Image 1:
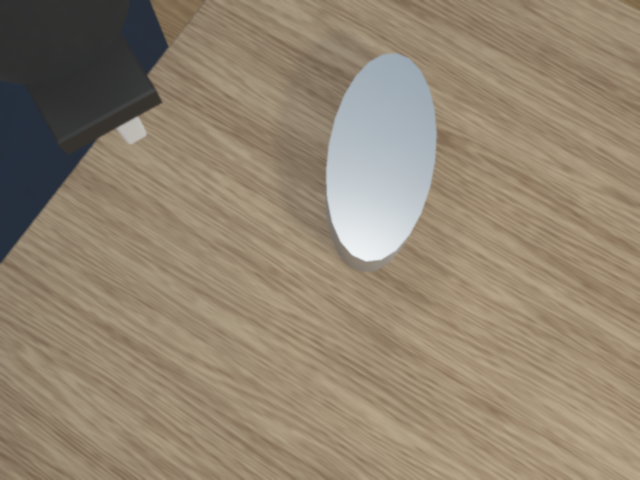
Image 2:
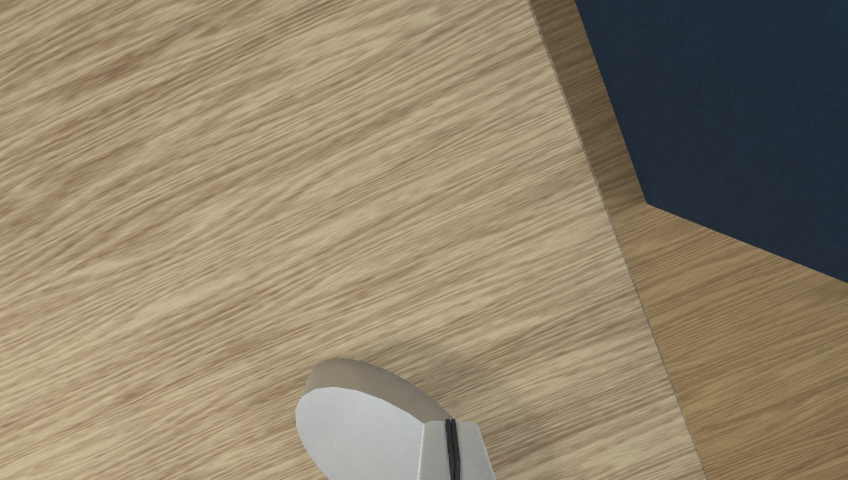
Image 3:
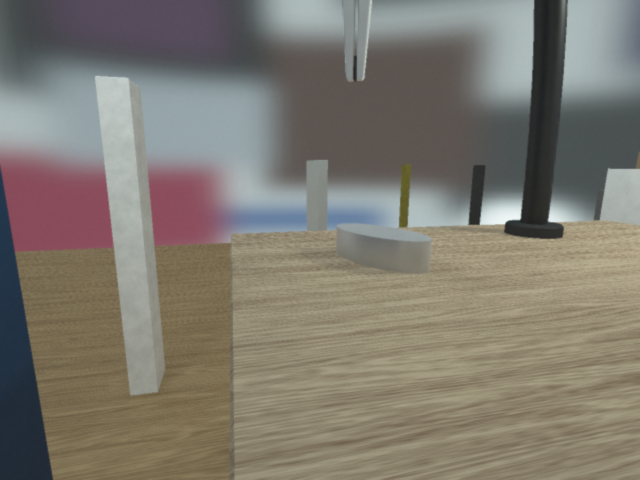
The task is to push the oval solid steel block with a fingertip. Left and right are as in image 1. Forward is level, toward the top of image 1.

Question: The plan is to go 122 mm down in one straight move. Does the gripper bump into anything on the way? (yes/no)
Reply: no
